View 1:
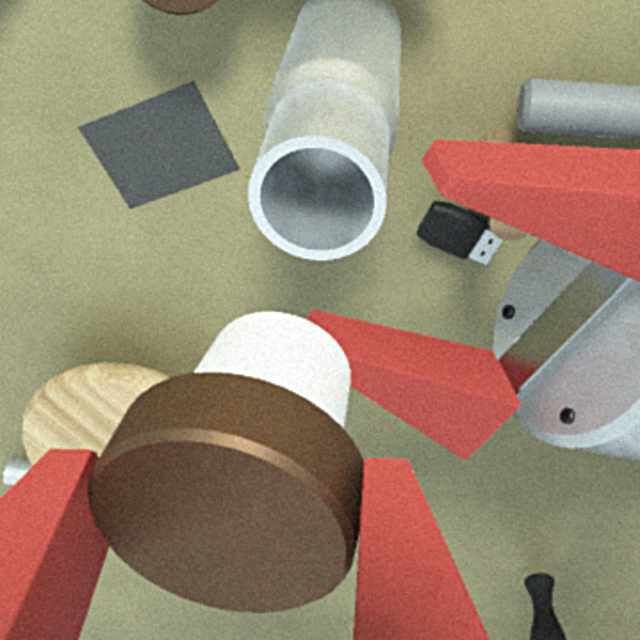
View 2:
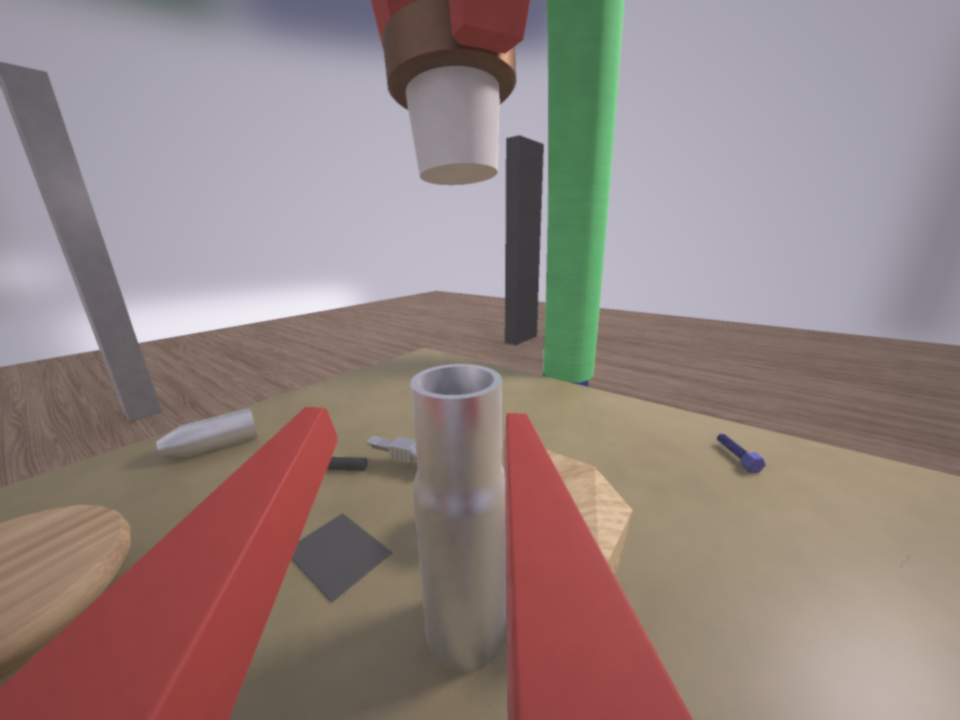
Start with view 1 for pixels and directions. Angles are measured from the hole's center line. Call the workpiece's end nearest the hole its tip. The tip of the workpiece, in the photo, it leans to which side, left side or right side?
right

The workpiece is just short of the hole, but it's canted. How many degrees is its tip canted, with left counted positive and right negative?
-7°

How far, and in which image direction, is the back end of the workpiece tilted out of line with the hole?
7° to the left

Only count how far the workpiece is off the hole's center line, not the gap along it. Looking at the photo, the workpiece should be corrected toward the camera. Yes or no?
No

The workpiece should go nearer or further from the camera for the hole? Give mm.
Further, 3 mm.

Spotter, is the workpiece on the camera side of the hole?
Yes
